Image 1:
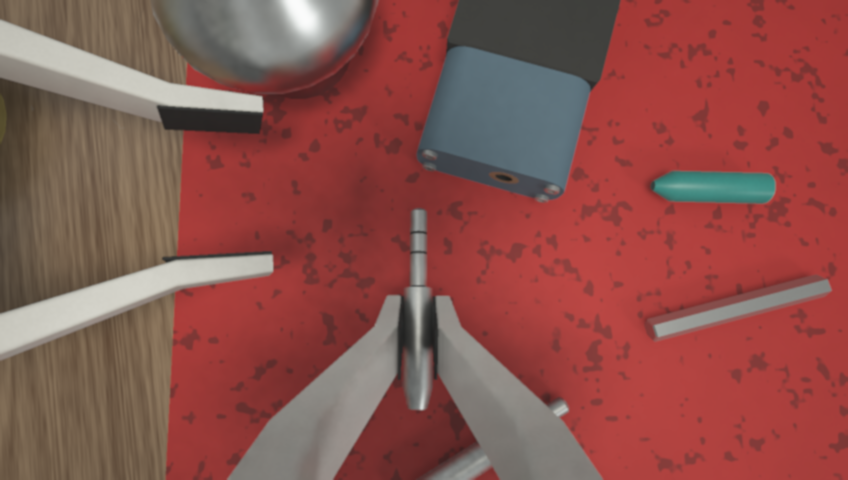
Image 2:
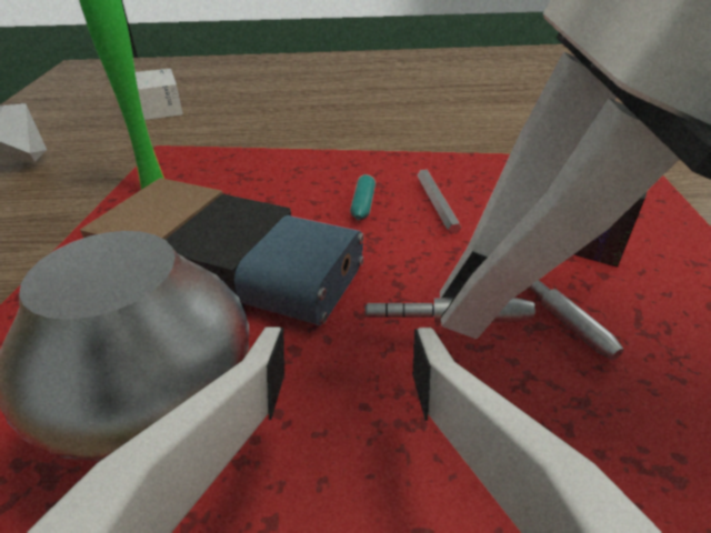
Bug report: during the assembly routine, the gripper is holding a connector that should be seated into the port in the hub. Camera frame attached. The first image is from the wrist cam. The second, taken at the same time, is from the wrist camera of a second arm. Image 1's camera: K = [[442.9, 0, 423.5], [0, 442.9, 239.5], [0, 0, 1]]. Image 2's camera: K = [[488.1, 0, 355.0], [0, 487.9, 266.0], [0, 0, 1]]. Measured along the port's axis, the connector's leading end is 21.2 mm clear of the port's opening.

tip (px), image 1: (418, 209)
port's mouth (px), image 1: (503, 177)
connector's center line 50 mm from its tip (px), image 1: (417, 344)
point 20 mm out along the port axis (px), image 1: (490, 227)
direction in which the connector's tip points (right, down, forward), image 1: [0.00, -0.97, 0.23]
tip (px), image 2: (365, 310)
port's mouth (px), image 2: (346, 264)
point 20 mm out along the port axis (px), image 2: (383, 273)
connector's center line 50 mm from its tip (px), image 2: (481, 310)
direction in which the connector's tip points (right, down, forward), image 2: [-0.99, 0.02, 0.14]
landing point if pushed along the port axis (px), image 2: (322, 299)
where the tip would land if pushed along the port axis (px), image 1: (434, 158)
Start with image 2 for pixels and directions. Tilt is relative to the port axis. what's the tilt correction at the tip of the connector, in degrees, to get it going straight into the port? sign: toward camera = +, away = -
-9°
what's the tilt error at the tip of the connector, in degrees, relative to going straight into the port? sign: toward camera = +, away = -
+9°
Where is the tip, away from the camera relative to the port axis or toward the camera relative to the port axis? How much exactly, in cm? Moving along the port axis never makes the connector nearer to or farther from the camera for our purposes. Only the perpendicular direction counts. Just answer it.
toward, 2.06 cm
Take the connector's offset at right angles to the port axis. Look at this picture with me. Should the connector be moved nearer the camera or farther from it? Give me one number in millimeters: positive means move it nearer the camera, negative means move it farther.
-20.6 mm
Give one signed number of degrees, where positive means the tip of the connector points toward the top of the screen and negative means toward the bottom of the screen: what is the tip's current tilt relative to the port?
-15
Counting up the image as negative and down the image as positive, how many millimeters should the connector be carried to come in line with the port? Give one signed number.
-18.6 mm
